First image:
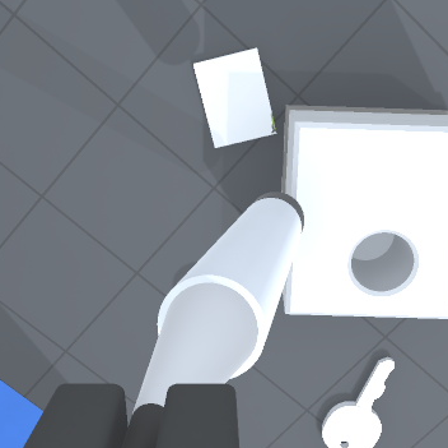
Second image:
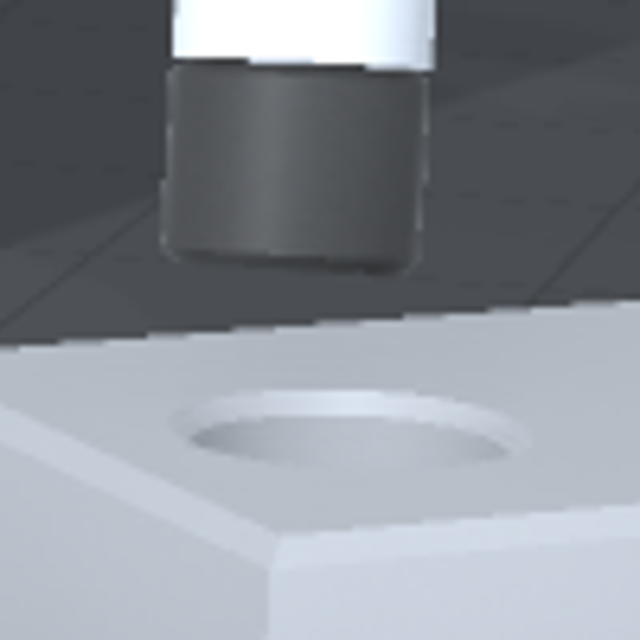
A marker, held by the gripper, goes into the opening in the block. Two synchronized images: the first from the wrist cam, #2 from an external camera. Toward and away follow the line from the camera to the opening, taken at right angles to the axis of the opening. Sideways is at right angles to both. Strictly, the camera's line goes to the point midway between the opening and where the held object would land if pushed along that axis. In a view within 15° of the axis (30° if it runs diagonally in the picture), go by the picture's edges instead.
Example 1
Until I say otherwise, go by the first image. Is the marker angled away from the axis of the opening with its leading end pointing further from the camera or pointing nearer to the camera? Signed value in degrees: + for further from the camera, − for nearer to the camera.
9
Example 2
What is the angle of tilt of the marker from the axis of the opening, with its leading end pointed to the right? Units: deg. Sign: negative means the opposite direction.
5
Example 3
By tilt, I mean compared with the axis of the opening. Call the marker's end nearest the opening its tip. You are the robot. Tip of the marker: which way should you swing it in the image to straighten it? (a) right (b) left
b
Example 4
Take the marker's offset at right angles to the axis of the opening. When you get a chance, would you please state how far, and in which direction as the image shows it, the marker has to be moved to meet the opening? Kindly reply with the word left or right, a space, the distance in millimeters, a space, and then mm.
right 28.1 mm
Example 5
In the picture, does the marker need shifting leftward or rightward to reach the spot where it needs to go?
It needs shifting rightward.
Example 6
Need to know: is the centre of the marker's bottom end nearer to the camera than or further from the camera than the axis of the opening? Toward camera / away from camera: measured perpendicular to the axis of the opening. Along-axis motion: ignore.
Nearer
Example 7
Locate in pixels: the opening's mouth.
(383, 263)
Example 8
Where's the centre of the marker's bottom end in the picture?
(276, 219)
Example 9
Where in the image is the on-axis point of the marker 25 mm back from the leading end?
(266, 235)
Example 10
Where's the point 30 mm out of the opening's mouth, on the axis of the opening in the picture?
(404, 300)
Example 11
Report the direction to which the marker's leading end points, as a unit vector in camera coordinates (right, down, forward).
[0.14, -0.18, 0.97]
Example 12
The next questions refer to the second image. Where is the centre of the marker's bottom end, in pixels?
(288, 268)
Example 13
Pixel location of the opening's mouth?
(349, 428)
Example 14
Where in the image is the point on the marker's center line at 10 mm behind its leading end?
(297, 125)
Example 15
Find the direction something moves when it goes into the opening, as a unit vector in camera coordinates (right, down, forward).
[-0.02, 0.93, 0.37]
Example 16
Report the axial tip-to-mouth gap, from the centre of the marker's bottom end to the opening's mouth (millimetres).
2.8
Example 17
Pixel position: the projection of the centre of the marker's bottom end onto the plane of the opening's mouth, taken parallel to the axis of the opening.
(287, 306)
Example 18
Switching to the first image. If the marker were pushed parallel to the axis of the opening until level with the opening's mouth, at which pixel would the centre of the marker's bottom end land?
(276, 217)
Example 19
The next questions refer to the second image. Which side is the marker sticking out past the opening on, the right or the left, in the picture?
left
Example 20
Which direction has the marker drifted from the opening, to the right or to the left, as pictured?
It has drifted to the left.
